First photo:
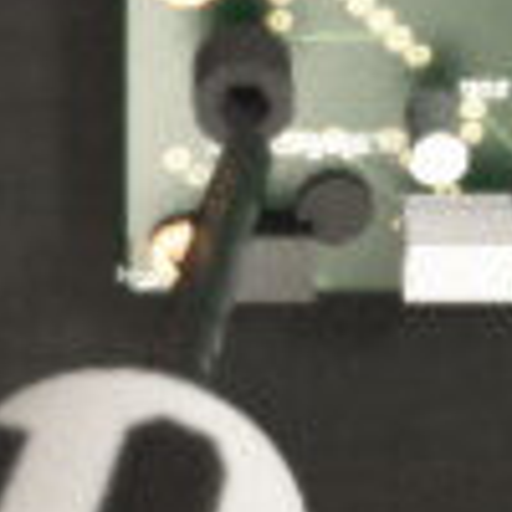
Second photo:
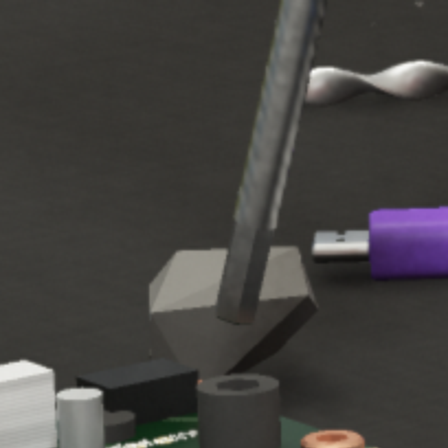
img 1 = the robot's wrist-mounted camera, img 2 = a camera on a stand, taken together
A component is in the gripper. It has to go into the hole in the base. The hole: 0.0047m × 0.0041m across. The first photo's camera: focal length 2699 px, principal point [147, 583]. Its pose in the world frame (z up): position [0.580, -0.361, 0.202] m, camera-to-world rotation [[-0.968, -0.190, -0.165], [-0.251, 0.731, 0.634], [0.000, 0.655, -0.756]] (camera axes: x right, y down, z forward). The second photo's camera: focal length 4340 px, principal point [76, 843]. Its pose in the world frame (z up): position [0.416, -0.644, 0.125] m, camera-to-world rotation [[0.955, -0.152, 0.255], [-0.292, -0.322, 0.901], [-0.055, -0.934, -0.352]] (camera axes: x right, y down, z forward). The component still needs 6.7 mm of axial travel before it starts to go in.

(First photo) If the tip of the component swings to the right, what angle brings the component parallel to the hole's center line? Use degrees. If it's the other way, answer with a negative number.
-6
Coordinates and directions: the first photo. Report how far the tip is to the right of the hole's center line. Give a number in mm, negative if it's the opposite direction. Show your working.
Tip at [246, 154], hole at [244, 107]
Gap along the axis ≈ 6.7 mm
Pushed straight in, it lands at [244, 108]
Its miss has a component of 0.4 px to the right
Scale that way ≈ 12.78 px/mm
Offset = 0.4 / 12.78 = 0.0 mm
Answer: 0.0
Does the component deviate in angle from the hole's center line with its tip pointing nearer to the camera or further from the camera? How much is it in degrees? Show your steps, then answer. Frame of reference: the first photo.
If it were straight, the component would be seen about 32° from end-on
It's seen about 18° from end-on
Its tail end leans 32 - 18 = 14° nearer to the camera, so its tip points further from the camera
Answer: 14° further
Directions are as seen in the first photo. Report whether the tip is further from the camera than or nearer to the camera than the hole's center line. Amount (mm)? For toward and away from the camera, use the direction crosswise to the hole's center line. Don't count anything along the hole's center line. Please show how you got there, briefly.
The first photo: tip at [246, 154], hole at [244, 107]
The second photo: tip at [233, 317], hole at [237, 384]
Let g be the gap along the axis, d the offset away from the first photo's camera, and s the offset to the right in the first photo
s ≈ 0.0 mm
In the first photo it looks 3.5 mm out along the axis: 0.51 g + 0.86 d = 3.5
In the second photo it looks 6.5 mm out along the axis: 0.97 g + 0.2 d - 0.15 s = 6.5
Solving: g = 6.7 mm, d = 0.1 mm
Answer: 0.1 mm further
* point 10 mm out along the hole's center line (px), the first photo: [247, 176]
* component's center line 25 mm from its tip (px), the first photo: [211, 264]
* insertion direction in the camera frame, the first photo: [0.00, -0.65, 0.76]
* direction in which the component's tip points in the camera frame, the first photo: [0.13, -0.44, 0.89]
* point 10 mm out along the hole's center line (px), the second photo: [233, 283]
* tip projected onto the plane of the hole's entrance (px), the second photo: [236, 384]
